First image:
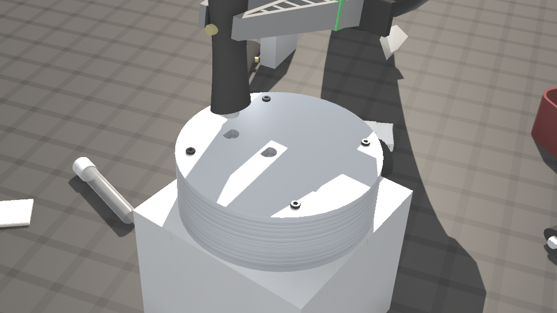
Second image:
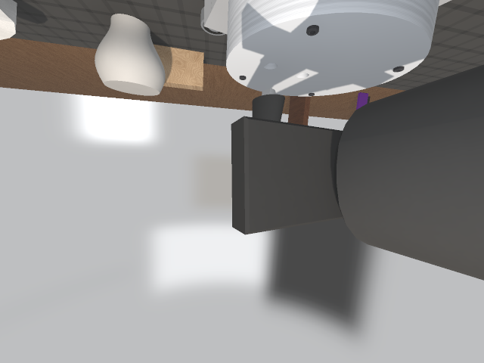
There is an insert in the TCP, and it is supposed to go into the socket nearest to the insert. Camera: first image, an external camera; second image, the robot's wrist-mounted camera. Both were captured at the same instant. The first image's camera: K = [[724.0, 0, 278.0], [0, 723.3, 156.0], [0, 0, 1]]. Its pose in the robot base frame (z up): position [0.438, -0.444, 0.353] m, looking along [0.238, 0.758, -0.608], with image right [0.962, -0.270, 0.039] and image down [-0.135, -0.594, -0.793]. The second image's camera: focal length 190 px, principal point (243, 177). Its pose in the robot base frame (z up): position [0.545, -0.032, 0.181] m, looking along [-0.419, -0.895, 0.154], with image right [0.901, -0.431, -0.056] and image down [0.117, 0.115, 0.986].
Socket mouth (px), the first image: (230, 134)
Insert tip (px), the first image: (231, 115)
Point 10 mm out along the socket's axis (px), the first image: (230, 118)
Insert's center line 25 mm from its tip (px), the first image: (230, 70)
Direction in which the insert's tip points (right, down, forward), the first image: [-0.02, 0.85, 0.53]
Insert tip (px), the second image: (268, 90)
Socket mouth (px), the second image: (270, 66)
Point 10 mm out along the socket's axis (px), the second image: (268, 84)
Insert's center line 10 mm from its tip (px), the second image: (267, 107)
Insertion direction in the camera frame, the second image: [0.06, -0.99, -0.15]
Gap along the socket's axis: 1.31 cm
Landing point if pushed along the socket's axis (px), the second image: (270, 67)
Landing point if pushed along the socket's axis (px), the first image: (231, 135)
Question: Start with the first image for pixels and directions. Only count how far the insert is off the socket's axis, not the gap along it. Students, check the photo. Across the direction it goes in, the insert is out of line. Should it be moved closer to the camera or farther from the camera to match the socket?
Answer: Farther
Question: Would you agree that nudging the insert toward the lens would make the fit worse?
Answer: Yes
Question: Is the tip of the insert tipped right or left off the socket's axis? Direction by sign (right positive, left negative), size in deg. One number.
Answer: +1
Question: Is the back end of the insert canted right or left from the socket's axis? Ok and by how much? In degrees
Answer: 1 degree left
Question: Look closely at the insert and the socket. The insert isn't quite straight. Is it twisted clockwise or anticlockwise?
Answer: clockwise
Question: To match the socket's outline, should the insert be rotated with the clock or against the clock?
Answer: against
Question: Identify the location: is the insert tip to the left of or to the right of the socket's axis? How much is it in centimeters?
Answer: 0.01 cm right
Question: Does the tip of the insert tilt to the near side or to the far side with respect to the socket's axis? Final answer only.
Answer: Near side
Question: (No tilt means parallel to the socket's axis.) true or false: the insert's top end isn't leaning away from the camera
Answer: false
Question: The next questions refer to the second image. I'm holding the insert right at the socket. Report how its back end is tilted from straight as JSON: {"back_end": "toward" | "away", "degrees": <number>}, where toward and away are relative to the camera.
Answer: {"back_end": "toward", "degrees": 5}
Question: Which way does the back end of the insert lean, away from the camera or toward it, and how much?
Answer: Toward the camera, 5 degrees.
